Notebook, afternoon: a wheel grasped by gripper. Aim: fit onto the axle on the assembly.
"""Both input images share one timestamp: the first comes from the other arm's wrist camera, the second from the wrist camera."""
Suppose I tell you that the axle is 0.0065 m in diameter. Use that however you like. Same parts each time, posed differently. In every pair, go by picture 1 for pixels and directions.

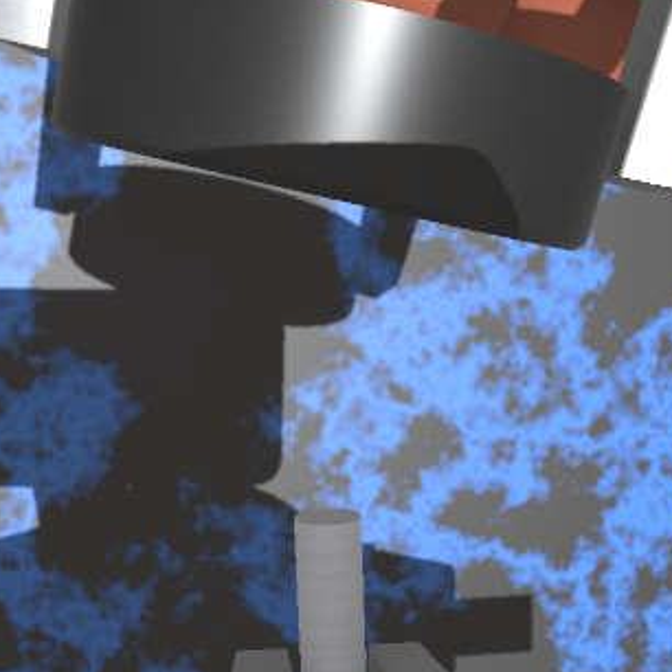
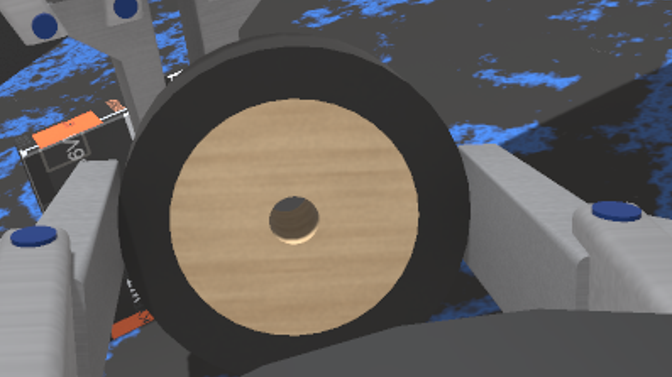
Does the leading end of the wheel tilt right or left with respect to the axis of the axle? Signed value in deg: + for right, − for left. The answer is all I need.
-16
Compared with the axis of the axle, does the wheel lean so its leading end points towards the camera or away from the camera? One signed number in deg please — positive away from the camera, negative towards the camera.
1

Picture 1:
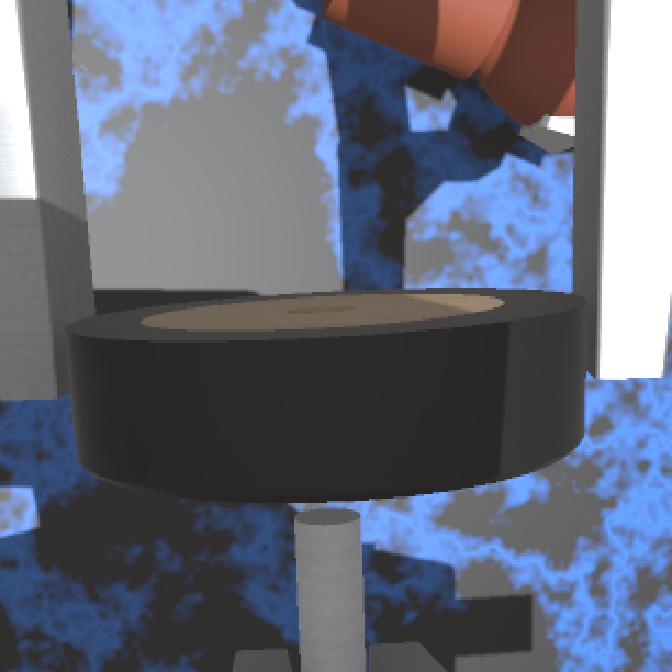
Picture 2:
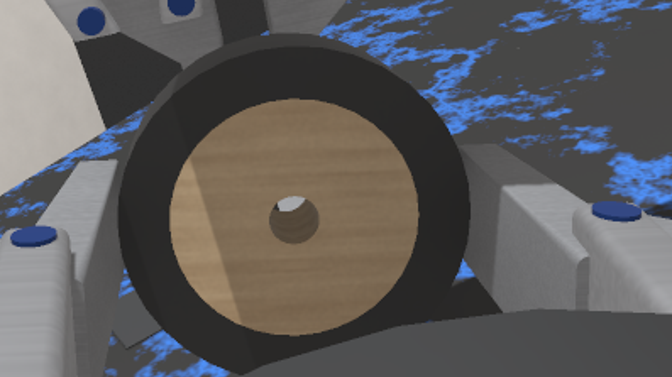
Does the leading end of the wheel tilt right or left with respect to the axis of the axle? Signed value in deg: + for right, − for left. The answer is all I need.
0
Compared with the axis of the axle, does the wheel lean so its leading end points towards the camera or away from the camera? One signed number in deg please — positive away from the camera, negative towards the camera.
0

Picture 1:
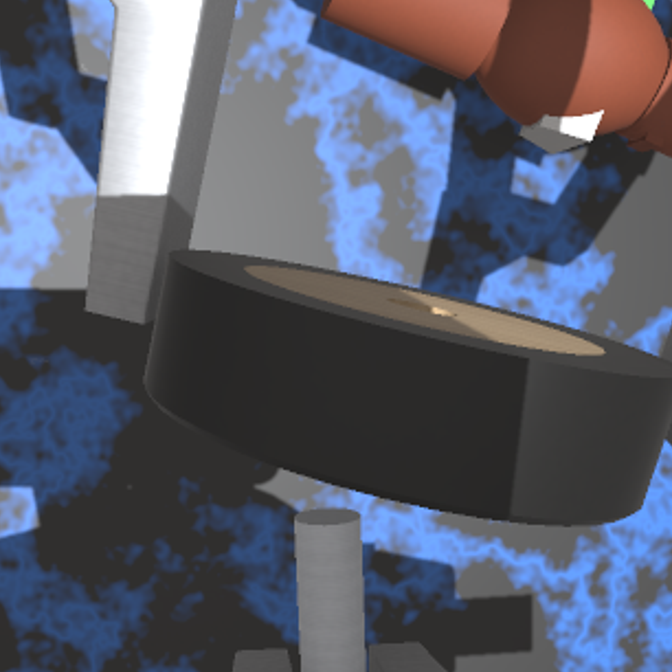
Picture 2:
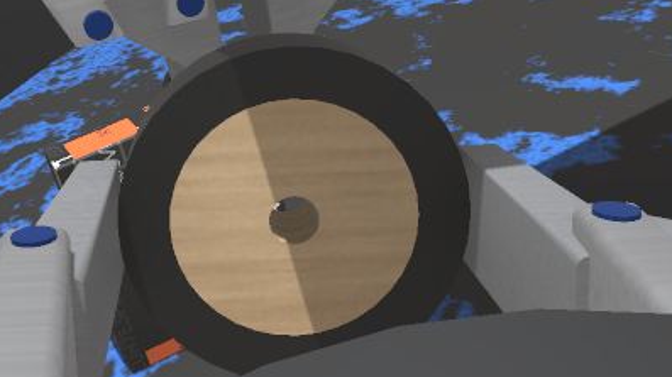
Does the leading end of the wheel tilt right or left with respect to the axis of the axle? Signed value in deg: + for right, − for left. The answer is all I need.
-16
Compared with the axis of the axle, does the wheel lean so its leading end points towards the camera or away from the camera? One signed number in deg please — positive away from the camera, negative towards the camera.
1

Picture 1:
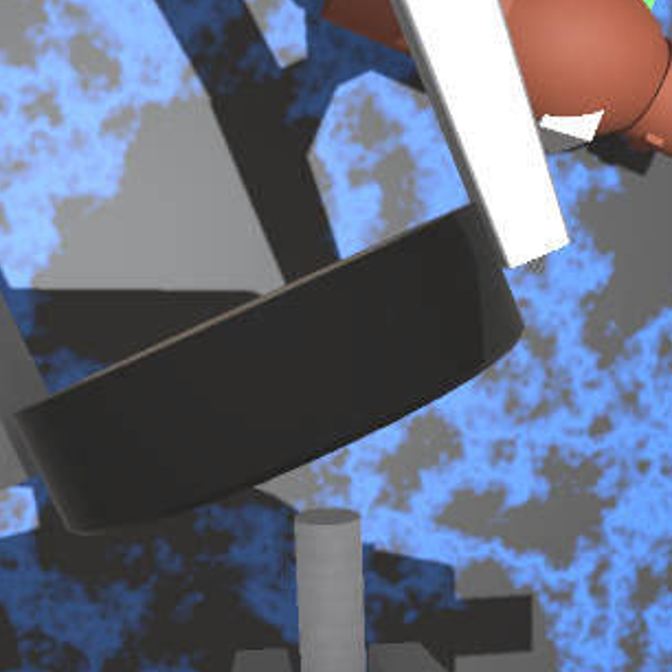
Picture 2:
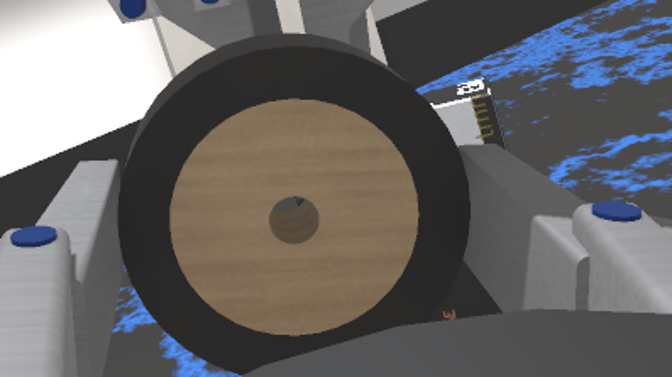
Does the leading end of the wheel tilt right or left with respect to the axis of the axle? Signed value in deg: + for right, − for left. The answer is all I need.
21
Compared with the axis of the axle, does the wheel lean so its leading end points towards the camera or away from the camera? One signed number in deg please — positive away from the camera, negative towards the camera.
-3

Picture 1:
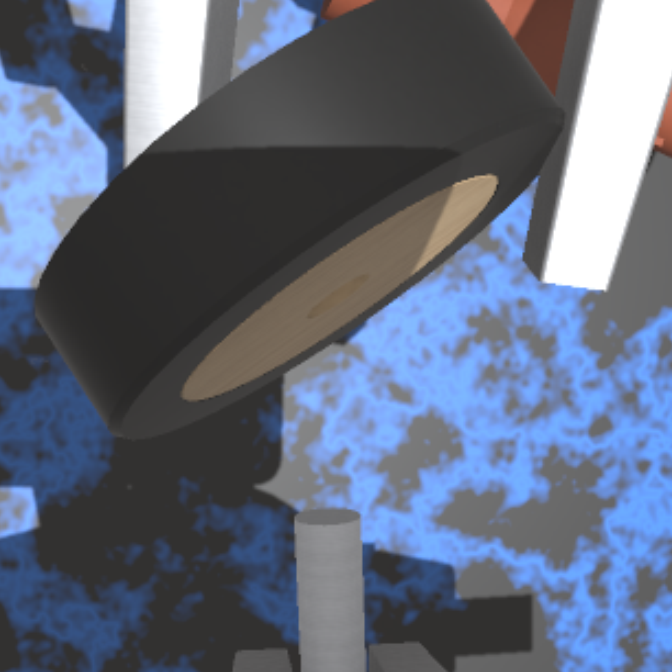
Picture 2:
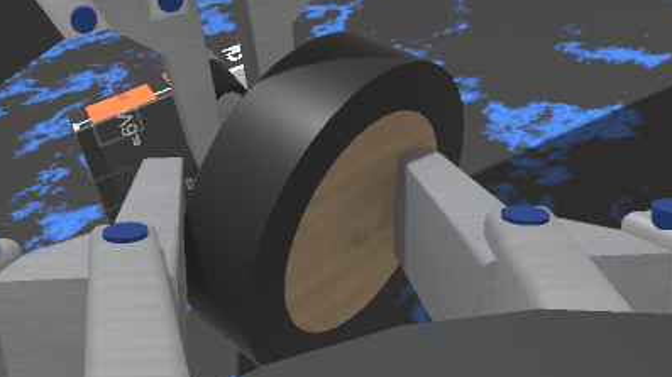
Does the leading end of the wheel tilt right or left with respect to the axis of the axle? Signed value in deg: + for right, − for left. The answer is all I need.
31
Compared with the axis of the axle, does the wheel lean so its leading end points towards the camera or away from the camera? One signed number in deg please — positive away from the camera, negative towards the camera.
-16

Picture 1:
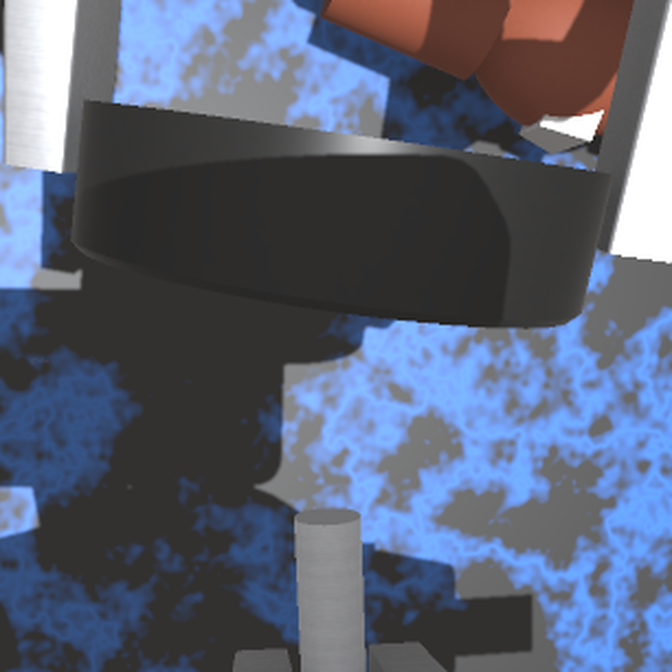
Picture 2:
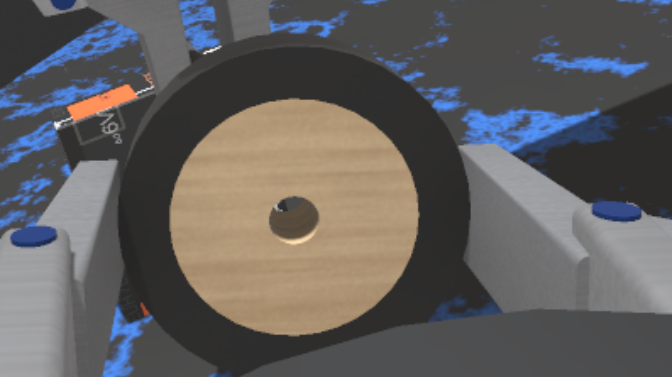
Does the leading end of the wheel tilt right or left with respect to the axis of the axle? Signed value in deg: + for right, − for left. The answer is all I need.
-11
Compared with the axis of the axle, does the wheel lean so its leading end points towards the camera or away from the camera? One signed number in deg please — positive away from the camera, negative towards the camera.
3
